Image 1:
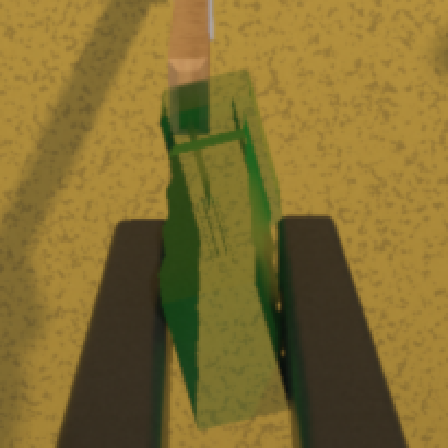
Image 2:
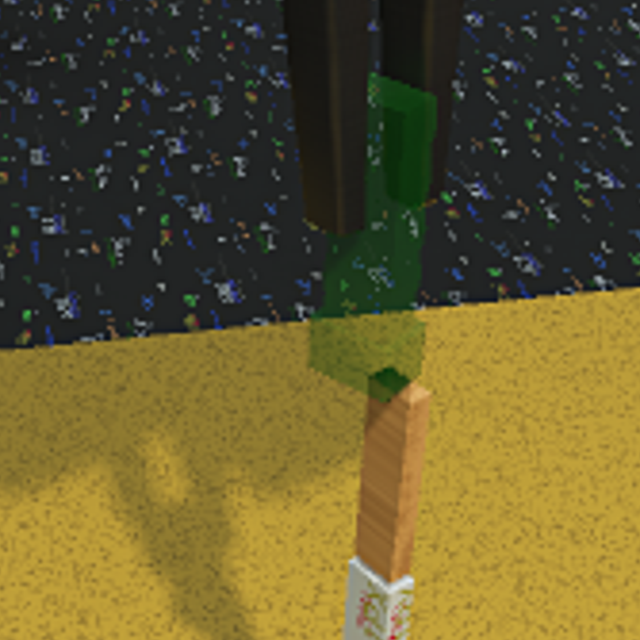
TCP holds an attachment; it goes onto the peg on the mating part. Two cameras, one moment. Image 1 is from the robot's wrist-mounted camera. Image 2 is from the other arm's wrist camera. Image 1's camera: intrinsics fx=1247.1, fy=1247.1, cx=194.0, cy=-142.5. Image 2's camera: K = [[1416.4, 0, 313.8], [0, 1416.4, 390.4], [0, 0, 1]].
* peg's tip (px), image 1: (188, 100)
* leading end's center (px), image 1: (220, 138)
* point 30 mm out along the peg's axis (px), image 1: (184, 185)
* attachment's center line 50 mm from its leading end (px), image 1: (224, 314)
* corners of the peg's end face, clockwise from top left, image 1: (177, 71), (197, 71), (199, 129), (179, 129)
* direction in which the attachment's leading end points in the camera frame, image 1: [0.01, -0.15, 0.99]
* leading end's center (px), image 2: (364, 370)
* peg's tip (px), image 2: (400, 378)
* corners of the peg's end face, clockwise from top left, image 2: (379, 370), (390, 365), (421, 386), (410, 392)
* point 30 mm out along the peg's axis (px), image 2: (413, 244)
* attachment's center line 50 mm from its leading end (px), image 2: (383, 136)
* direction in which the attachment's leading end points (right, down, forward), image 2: [-0.04, 0.80, 0.60]
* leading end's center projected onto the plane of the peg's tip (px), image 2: (363, 372)
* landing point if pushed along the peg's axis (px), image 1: (220, 136)
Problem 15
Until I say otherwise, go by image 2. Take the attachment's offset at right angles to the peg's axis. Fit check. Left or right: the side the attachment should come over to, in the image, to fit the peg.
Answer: Right
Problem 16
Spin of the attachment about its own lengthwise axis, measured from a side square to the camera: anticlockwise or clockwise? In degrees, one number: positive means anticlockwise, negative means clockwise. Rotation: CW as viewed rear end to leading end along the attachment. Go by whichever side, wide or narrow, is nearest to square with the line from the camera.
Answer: -32.5
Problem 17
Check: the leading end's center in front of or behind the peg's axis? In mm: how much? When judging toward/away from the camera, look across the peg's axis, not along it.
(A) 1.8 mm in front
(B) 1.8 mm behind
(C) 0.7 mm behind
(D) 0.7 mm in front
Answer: C
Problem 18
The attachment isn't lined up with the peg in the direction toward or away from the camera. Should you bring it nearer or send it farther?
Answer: Nearer
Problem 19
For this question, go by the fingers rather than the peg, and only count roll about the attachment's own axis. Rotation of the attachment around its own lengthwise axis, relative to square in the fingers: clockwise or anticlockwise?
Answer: anticlockwise
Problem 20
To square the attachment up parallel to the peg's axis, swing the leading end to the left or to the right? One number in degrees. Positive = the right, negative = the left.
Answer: 0.0
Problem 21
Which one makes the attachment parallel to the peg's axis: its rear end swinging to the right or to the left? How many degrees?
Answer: 0.0 deg
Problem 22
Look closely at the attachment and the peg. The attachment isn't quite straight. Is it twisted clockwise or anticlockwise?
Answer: anticlockwise
